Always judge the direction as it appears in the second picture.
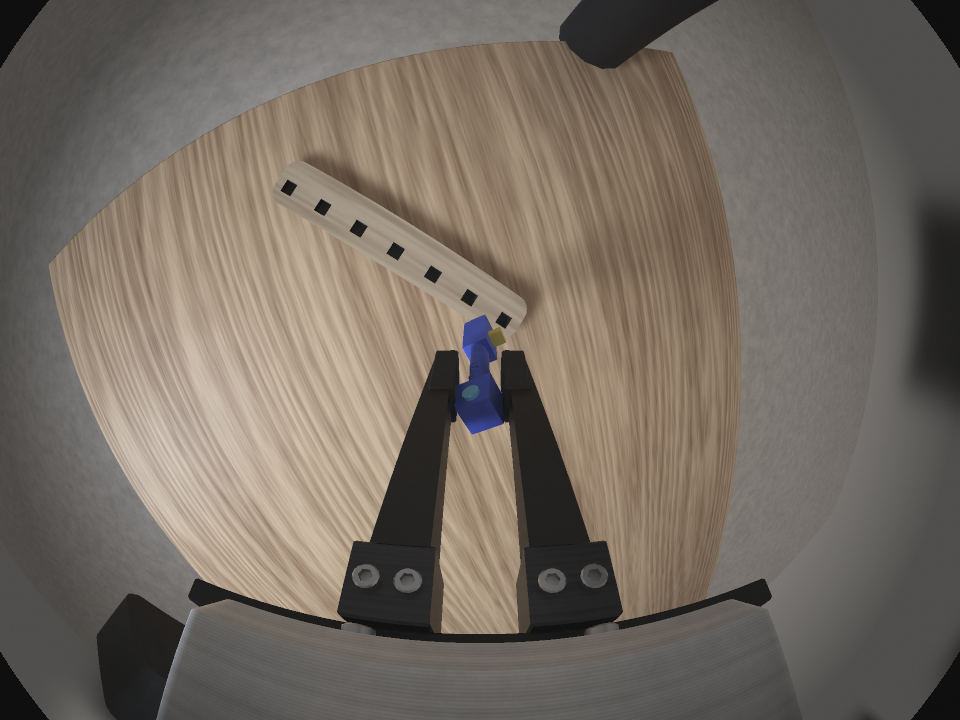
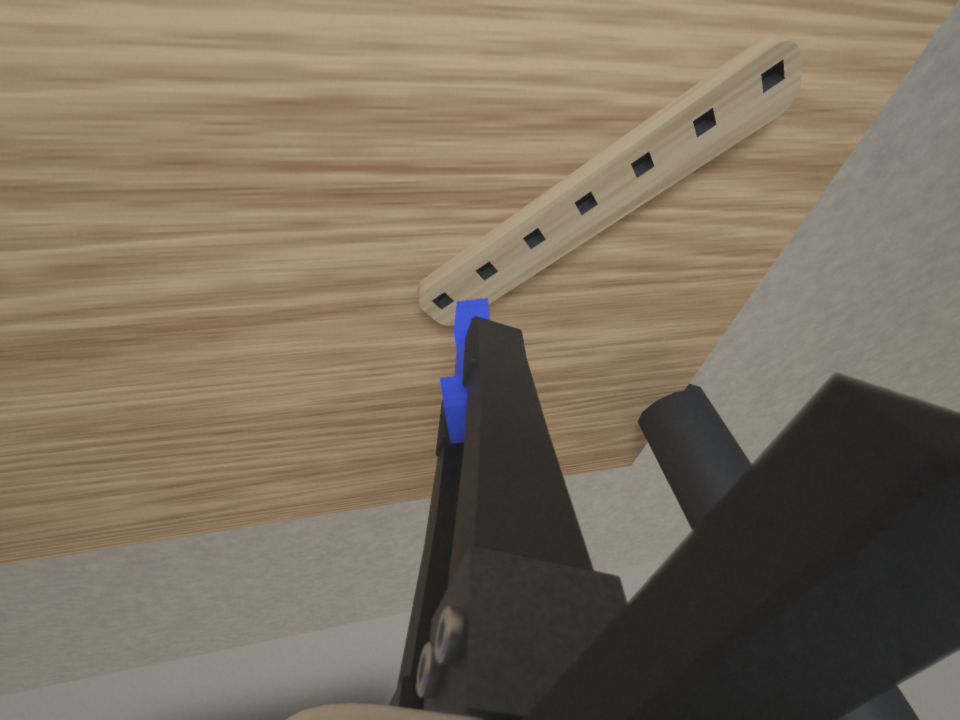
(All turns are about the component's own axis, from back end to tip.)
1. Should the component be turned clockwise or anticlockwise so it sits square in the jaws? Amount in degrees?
25° clockwise
